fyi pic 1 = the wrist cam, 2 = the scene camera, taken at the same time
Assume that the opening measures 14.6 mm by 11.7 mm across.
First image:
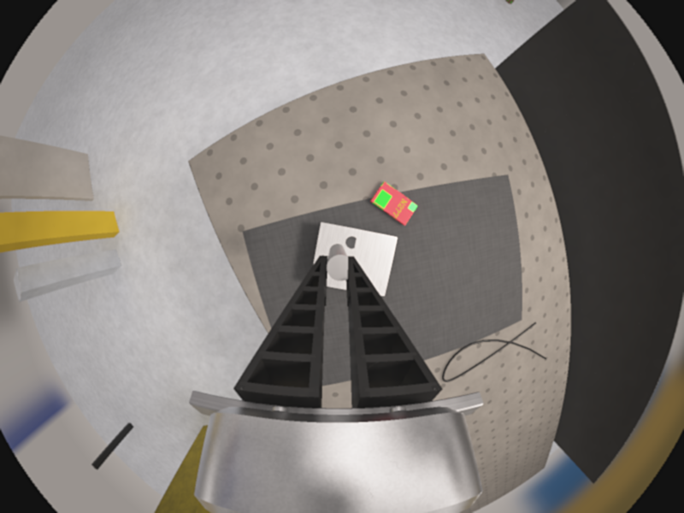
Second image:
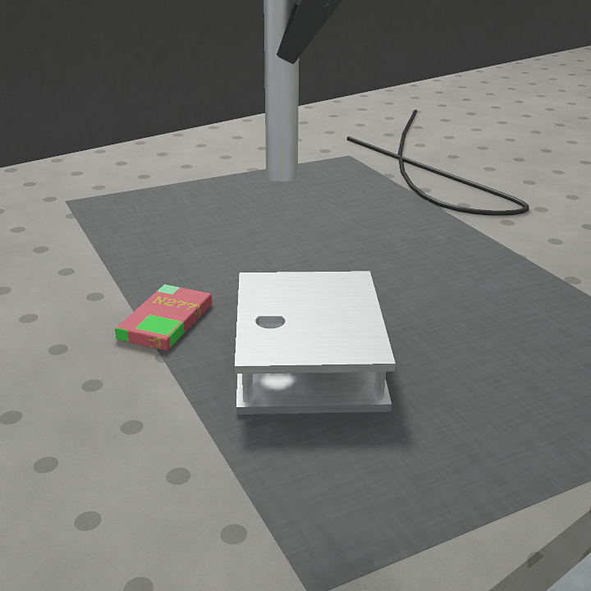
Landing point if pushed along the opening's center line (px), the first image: [336, 244]
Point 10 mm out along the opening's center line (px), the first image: [352, 243]
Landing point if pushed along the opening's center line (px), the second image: [281, 339]
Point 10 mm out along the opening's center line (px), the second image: [270, 303]
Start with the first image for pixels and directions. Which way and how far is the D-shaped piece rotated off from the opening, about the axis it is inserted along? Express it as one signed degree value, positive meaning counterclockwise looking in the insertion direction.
+9.2°
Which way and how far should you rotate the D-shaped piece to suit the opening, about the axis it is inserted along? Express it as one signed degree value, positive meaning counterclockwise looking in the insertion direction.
-9.2°
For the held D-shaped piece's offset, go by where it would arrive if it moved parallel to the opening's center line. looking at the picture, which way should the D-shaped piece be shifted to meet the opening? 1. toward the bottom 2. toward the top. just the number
2
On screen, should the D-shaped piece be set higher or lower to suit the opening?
higher
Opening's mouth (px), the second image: [270, 320]
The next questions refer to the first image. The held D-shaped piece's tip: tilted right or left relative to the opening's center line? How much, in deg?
0.0°
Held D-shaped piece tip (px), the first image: [337, 252]
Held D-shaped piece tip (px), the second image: [281, 175]
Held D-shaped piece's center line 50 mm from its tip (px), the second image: [281, 56]
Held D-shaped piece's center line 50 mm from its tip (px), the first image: [338, 260]
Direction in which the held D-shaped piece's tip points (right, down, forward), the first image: [-0.04, -0.13, 0.99]
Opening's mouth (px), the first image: [351, 242]
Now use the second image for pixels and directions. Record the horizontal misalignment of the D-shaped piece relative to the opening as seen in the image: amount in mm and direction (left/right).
5.6 mm right
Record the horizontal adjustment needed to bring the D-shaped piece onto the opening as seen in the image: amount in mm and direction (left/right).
5.6 mm left
